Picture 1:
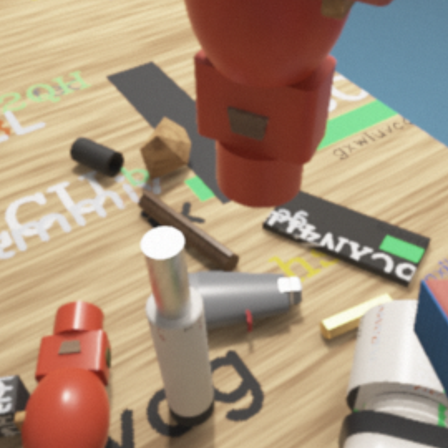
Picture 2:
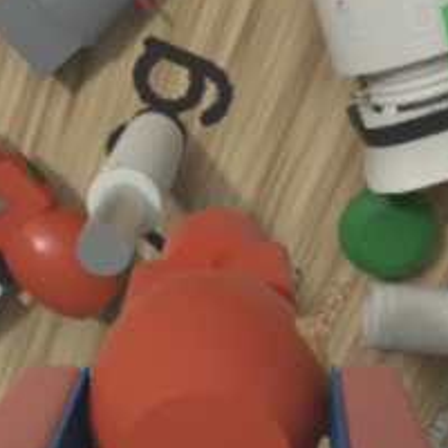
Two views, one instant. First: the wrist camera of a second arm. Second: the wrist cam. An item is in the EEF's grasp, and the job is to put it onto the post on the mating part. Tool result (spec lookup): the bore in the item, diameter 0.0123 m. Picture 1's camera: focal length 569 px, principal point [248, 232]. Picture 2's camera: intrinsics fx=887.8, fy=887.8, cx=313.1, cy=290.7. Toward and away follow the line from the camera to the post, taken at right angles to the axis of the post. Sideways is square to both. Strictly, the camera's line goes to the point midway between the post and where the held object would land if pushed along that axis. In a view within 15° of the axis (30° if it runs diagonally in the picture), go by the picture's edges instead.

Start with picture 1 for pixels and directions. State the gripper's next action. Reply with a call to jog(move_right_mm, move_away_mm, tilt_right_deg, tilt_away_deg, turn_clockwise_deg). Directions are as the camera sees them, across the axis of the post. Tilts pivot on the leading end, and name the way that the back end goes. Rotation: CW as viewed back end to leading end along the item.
jog(-25.5, 9.5, -2, 1, 0)

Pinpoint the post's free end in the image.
[162, 242]

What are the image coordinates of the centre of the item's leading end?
[259, 179]

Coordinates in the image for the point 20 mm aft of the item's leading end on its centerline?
[262, 106]

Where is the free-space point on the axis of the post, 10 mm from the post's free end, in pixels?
[157, 216]

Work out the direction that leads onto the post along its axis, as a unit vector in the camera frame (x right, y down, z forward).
[0.01, 0.69, 0.72]

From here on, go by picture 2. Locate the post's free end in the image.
[103, 250]

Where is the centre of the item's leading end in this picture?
[218, 259]

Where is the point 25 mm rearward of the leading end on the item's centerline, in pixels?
[214, 321]

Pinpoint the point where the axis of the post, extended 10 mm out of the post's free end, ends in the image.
[94, 269]

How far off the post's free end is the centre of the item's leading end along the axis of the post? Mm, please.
27.8 mm

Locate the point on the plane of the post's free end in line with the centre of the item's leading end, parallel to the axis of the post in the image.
[225, 208]

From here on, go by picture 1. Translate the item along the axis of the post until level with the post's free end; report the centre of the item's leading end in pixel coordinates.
[259, 259]

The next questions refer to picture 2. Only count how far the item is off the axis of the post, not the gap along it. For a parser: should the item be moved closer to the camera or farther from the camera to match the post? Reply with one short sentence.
It should be moved farther from the camera.

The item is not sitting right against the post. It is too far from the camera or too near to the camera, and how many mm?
Too near to the camera, by 17.2 mm.
